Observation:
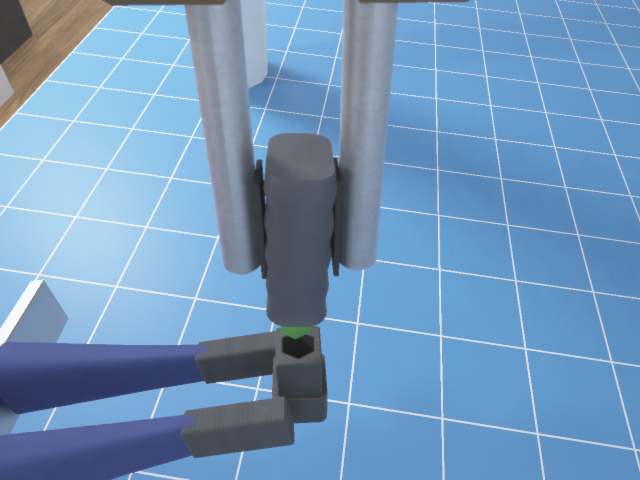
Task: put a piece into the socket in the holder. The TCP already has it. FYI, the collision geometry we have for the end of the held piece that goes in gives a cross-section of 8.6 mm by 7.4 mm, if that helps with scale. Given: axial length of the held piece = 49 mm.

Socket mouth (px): (298, 344)
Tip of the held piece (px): (295, 326)
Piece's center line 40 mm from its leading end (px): (299, 194)
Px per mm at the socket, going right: 3.7
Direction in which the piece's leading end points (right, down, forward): [-0.05, 0.80, 0.59]
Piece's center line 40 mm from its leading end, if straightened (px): (289, 193)
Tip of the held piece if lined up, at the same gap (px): (297, 322)
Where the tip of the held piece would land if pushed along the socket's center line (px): (296, 348)
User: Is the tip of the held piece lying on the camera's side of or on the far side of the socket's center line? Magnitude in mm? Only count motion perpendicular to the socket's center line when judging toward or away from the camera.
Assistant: Camera's side, 1.6 mm
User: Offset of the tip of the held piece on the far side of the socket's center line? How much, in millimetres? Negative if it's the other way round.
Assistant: -1.6
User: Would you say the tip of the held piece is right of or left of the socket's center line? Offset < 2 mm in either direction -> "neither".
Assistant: neither
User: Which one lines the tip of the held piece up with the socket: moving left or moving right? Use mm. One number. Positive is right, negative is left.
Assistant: 0.6
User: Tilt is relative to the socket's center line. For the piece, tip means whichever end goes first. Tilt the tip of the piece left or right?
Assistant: Right
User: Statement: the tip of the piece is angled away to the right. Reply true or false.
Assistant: false
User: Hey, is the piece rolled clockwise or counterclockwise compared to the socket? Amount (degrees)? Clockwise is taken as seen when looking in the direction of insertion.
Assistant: 0 degrees
